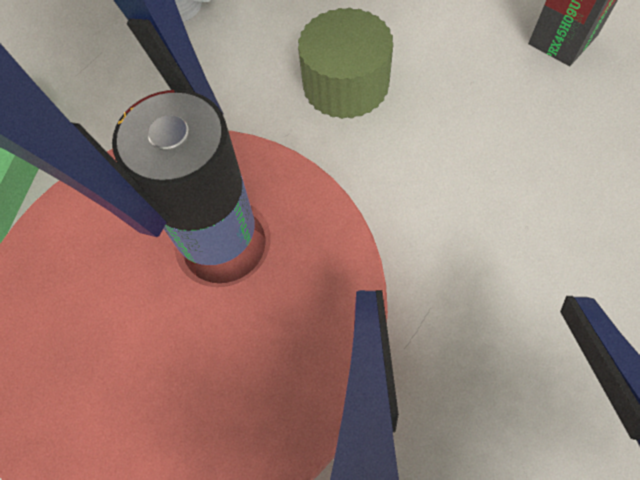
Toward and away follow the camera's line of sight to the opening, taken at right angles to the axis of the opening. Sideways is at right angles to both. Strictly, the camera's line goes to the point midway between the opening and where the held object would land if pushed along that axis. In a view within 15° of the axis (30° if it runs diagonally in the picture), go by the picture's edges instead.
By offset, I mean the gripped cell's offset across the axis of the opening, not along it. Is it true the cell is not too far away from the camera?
No
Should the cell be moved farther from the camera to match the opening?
No
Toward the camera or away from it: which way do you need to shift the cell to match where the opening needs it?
Toward
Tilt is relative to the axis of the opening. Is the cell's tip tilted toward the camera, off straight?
No.
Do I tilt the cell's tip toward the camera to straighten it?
Yes.
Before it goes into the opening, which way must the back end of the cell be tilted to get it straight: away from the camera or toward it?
The back end must be tilted 2.5° away from the camera.
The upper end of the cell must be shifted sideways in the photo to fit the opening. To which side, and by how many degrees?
Left, 1.7°
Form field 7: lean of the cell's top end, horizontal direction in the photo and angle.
Right, 1.7°
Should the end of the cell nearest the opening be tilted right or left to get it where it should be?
right
